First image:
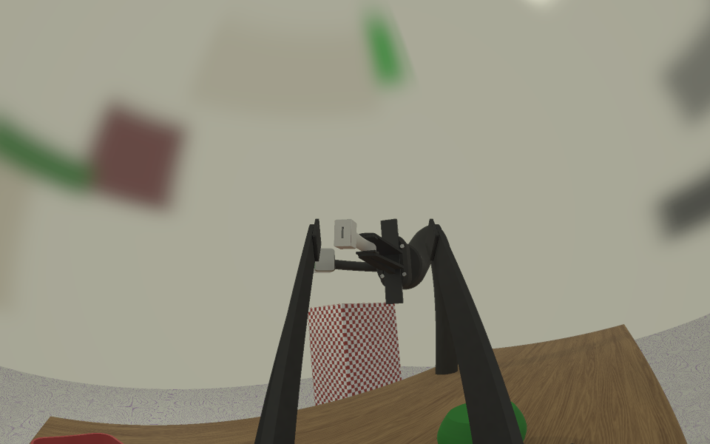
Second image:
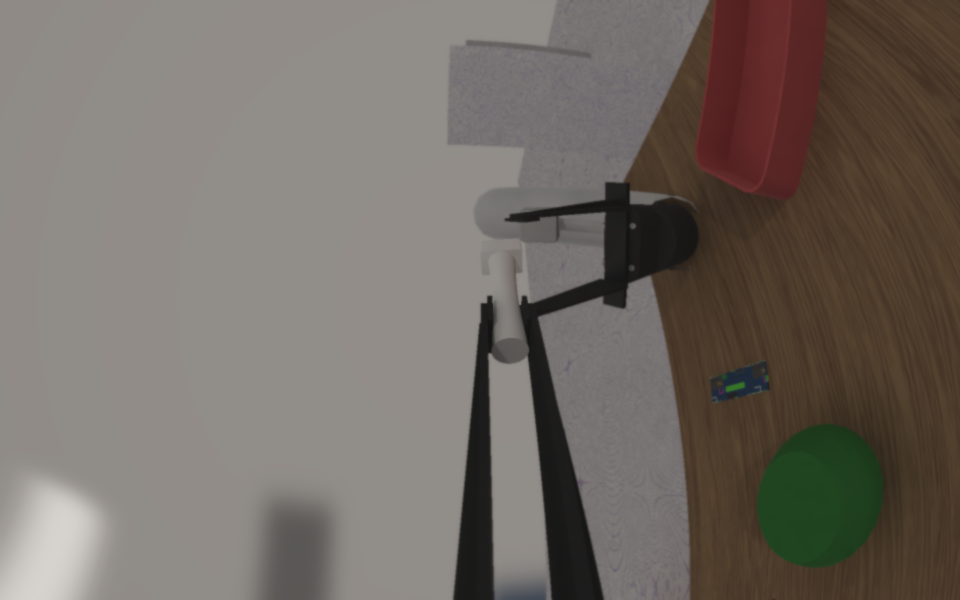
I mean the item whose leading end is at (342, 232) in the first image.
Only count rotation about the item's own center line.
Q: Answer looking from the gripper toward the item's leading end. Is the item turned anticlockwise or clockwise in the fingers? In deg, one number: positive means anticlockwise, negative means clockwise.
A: 4

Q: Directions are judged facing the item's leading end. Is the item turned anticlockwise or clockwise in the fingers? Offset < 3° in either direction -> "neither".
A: clockwise
